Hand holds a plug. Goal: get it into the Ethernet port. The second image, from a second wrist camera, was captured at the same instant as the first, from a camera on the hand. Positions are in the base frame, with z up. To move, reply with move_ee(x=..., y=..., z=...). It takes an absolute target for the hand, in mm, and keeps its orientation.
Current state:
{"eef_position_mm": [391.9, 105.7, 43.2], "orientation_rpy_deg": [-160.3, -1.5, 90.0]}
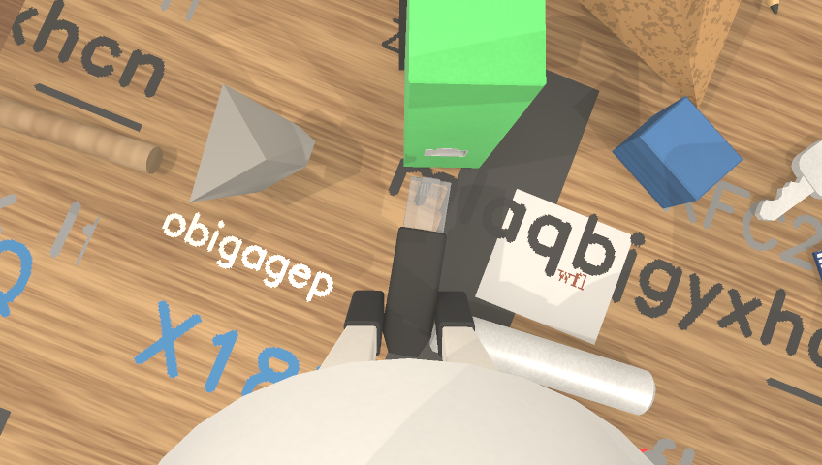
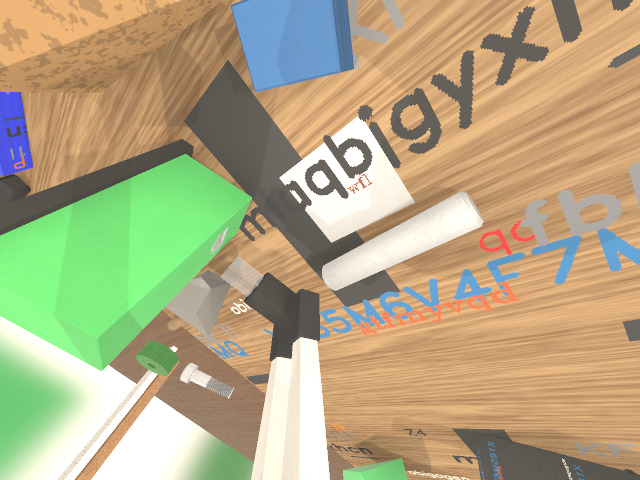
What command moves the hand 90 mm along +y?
move_ee(x=391.9, y=195.7, z=43.2)
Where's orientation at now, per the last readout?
[-160.3, -1.5, 90.0]
